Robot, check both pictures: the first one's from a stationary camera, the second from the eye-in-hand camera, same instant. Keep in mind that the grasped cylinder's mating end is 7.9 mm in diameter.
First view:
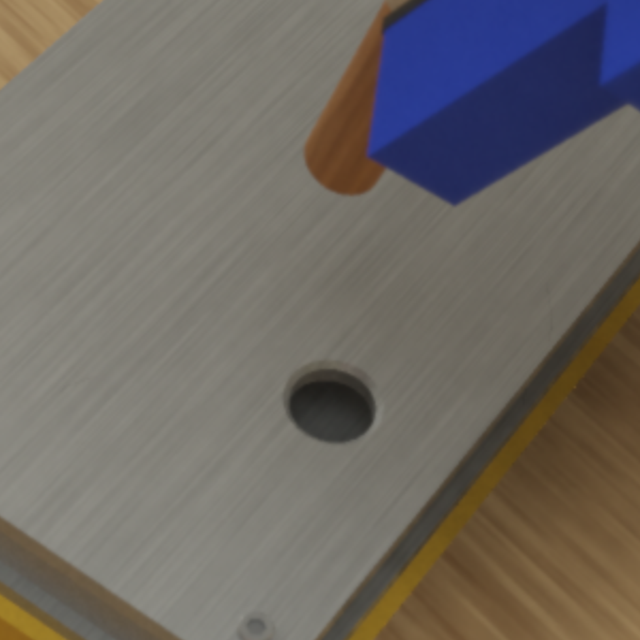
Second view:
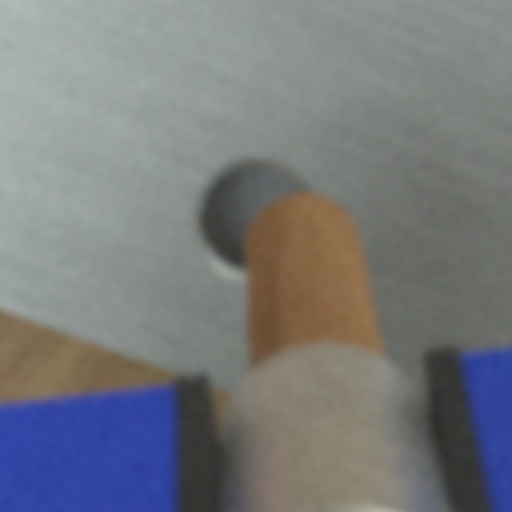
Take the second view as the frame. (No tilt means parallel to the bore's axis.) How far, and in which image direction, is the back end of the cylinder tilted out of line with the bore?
5.0° to the left

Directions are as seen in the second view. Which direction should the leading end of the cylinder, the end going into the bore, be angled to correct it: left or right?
left

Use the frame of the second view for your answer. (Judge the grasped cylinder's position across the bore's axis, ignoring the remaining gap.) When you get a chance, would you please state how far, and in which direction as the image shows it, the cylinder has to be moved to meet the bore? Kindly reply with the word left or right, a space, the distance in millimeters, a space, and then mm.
right 1 mm

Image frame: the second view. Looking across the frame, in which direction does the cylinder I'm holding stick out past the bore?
To the left.

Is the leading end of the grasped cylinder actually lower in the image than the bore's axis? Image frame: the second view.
no

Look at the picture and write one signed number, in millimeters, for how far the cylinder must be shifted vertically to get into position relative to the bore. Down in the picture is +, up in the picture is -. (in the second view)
+5 mm

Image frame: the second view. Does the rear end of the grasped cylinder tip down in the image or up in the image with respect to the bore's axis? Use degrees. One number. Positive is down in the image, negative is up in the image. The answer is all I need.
+10.7

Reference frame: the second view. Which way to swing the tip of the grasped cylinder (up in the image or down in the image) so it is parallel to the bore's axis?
down
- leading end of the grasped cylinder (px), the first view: (341, 161)
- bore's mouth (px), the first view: (333, 401)
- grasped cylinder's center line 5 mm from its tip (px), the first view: (357, 134)
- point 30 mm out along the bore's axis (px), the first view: (376, 239)
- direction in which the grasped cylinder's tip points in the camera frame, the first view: [-0.40, 0.34, 0.85]
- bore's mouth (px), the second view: (255, 220)
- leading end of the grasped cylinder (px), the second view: (303, 246)
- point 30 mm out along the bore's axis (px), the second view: (297, 286)
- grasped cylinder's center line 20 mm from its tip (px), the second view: (317, 373)
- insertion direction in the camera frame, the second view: [-0.10, -0.05, 0.99]
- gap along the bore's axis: 41 mm
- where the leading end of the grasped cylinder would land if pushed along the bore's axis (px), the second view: (244, 164)
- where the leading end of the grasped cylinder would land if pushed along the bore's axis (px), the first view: (287, 396)
